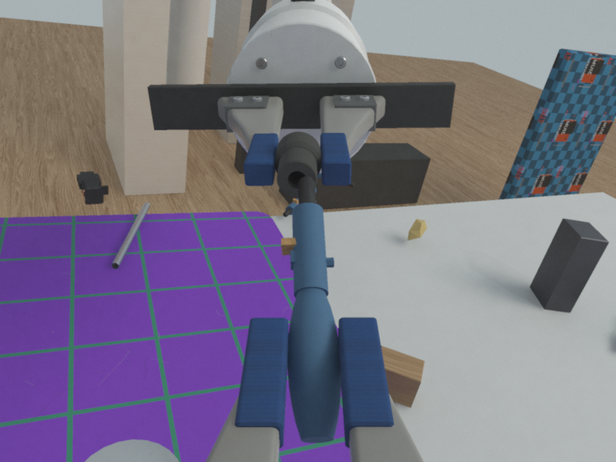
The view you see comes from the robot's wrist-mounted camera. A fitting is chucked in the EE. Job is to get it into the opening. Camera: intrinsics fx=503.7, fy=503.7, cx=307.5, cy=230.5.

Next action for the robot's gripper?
Swing the fitting's tail end 3° left and 29° towards the camera, pivoting on its tip. Shift the fitting 2.7 mm left and 1.1 mm away from the camera. Then guide it straight in.

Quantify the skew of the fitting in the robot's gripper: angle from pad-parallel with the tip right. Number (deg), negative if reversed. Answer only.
-2

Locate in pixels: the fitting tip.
[306, 180]

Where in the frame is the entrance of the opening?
[297, 179]

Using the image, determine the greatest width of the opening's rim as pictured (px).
19 px

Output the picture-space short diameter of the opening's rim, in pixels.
17 px

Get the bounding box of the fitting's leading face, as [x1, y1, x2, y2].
[299, 176, 312, 184]

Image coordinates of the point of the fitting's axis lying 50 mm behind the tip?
[313, 350]

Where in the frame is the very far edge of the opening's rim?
[296, 188]

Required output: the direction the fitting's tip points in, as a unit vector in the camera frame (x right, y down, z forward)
[-0.04, -0.84, 0.54]

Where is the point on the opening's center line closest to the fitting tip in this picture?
[296, 183]

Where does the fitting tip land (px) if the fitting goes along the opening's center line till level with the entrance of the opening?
[306, 176]

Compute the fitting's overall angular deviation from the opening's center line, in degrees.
29°
